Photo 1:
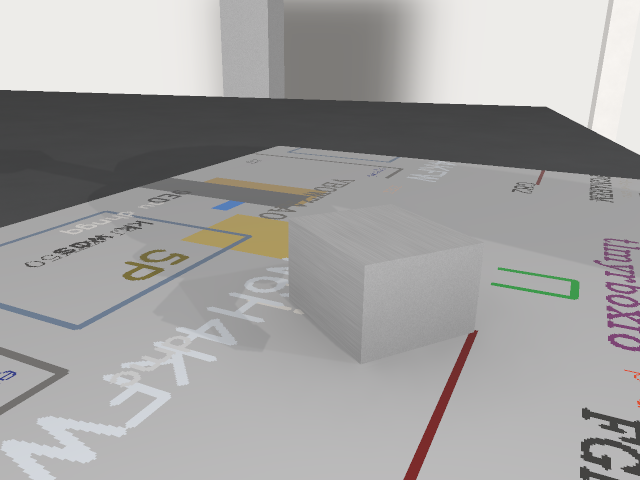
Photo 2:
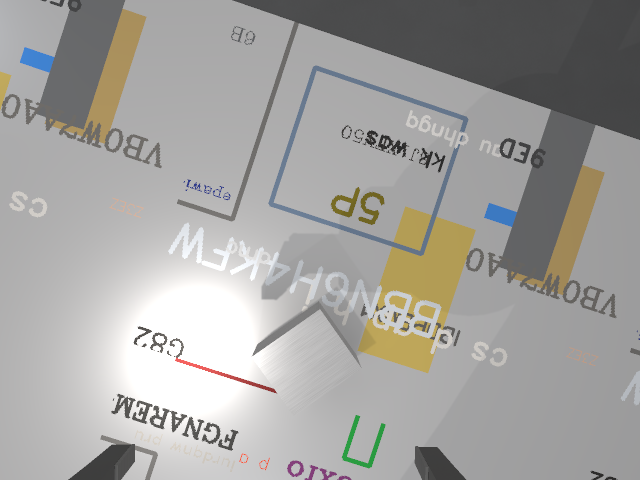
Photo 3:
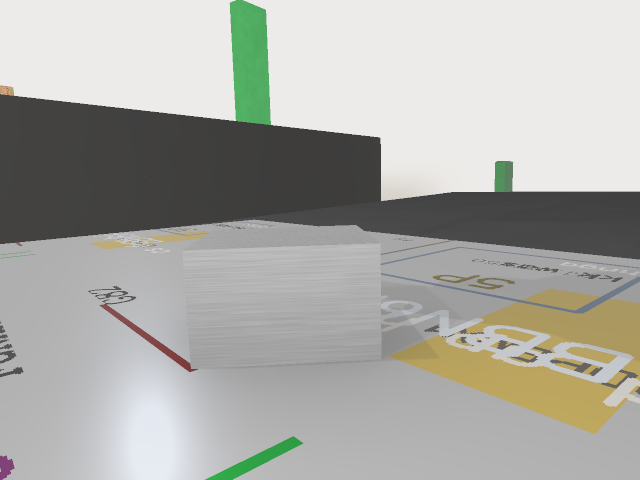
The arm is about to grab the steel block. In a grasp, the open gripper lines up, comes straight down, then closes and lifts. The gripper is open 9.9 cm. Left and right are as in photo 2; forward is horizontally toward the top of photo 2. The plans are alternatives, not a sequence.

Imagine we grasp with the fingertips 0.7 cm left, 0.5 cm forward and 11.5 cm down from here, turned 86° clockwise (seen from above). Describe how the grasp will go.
It slips out as the fingers close.

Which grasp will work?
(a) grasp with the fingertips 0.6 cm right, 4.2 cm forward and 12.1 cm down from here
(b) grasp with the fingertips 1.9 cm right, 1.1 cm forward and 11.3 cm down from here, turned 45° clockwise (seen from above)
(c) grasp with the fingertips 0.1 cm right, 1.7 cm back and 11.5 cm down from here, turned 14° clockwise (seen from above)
(b)

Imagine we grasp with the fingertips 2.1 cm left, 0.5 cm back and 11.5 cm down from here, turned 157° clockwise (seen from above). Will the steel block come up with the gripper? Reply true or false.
false

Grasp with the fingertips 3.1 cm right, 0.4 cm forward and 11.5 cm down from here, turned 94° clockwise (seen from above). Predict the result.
It slips out as the fingers close.

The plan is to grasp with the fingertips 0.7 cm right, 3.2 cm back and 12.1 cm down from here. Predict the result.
The fingers miss it, and close on air.

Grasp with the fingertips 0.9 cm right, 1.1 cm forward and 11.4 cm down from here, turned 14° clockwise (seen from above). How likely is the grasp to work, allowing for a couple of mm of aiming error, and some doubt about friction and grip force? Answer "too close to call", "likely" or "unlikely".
too close to call

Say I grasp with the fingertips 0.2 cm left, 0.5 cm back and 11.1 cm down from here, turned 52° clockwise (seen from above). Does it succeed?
Yes.

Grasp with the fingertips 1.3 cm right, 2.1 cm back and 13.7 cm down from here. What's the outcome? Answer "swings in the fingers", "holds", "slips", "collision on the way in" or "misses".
collision on the way in
